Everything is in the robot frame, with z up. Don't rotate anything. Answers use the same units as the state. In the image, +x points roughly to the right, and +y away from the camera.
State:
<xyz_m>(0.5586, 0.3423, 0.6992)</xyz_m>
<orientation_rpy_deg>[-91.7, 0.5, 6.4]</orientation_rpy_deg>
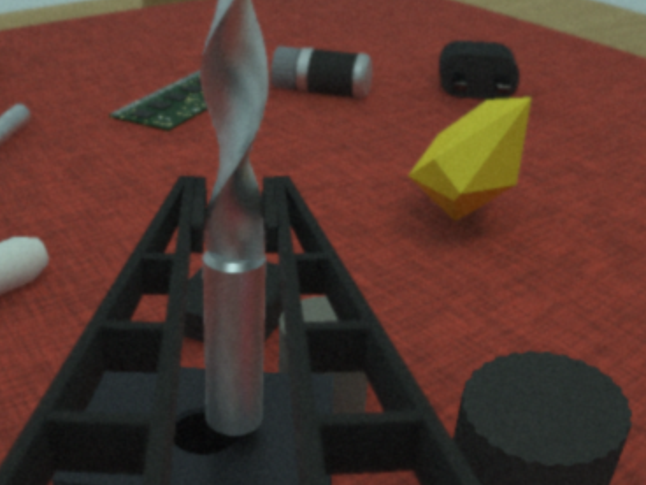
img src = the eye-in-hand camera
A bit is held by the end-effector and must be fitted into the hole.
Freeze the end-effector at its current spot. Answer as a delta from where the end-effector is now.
(0.0000, 0.0000, 0.0000)
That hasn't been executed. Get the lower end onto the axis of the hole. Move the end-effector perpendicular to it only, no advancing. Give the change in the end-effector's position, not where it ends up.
(-0.0058, -0.0011, 0.0000)
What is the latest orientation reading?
[-91.7, 0.5, 6.4]
